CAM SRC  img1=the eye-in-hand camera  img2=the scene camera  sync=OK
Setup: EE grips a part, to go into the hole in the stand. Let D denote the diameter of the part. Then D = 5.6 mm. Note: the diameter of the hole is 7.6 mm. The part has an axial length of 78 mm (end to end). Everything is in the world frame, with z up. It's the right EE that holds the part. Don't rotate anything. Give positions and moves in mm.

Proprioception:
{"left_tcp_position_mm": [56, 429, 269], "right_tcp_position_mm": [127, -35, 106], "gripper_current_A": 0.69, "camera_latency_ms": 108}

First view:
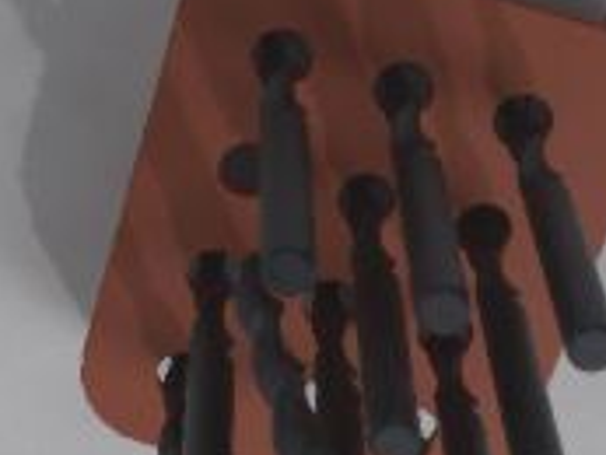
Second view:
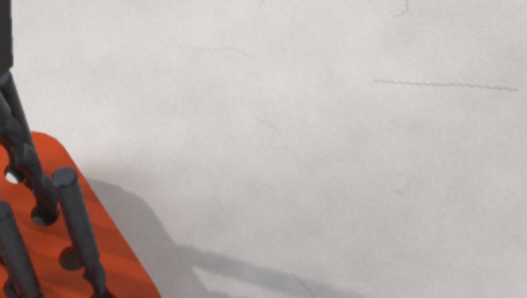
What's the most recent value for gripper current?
0.69 A
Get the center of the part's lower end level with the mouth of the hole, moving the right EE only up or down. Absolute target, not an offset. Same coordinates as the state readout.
[127, -35, 81]
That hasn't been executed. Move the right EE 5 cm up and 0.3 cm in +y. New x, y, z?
[127, -32, 156]
